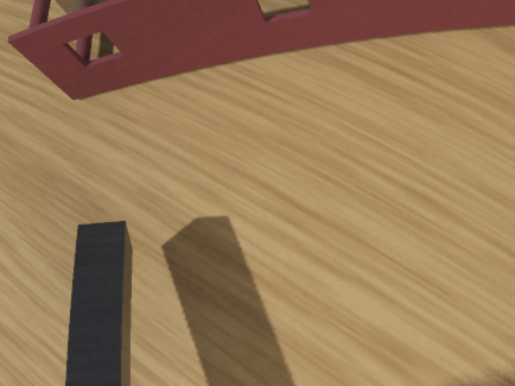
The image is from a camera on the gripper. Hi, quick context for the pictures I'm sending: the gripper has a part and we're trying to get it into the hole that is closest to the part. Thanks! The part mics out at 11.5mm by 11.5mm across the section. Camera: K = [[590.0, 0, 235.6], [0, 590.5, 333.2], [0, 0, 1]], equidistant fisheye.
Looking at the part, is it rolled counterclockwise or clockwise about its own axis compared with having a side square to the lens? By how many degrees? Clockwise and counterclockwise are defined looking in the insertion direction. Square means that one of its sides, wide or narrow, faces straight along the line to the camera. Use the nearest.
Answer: Counterclockwise, 13°
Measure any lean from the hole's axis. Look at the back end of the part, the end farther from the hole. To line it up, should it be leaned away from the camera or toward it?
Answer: Away
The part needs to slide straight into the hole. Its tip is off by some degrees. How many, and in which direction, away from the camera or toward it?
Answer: 17 degrees, away from the camera.
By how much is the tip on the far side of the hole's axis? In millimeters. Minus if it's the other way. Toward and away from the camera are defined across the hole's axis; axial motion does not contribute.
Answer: -4
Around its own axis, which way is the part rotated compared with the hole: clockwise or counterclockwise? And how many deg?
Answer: Clockwise, 18°
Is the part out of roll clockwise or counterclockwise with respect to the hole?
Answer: Clockwise
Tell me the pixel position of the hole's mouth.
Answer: (93, 50)
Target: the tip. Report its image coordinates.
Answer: (106, 236)
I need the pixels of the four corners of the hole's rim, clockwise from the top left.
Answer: (62, 44), (102, 31), (123, 56), (85, 67)
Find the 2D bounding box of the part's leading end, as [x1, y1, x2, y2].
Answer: [77, 219, 132, 251]
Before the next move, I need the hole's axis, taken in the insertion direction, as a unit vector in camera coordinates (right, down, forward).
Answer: [-0.02, -0.98, 0.18]
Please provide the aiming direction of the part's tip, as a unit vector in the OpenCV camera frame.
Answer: [-0.07, -0.89, 0.46]
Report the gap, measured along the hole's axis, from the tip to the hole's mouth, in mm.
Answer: 58 mm
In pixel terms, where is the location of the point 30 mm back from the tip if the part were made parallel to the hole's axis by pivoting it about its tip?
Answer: (102, 359)
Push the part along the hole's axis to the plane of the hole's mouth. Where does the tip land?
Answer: (118, 43)
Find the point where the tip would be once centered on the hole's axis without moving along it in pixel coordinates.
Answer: (77, 240)
